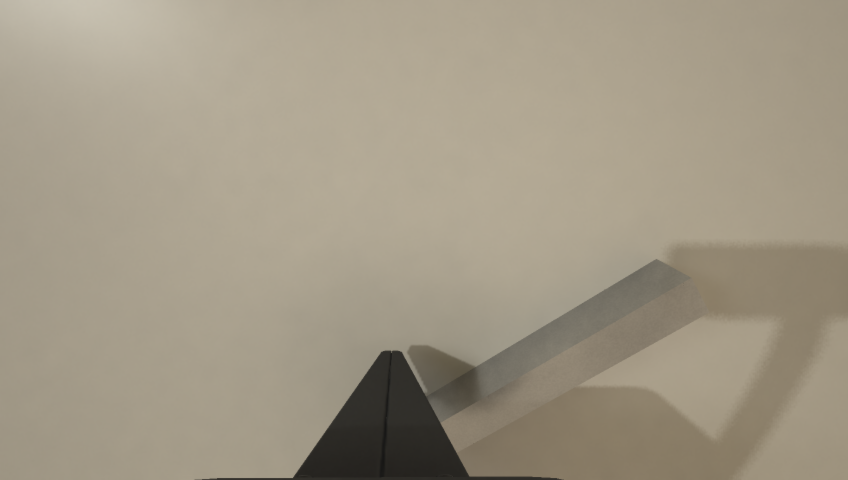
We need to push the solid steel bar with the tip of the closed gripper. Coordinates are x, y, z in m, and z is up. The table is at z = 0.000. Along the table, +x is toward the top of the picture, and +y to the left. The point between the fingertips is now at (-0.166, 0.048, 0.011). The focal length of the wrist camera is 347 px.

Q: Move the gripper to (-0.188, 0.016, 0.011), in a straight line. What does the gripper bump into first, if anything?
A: The solid steel bar

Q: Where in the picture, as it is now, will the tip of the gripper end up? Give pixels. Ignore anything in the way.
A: (470, 398)

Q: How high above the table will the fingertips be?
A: 0.011 m

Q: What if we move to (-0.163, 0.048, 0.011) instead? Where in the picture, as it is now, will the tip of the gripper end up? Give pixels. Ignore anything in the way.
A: (391, 346)
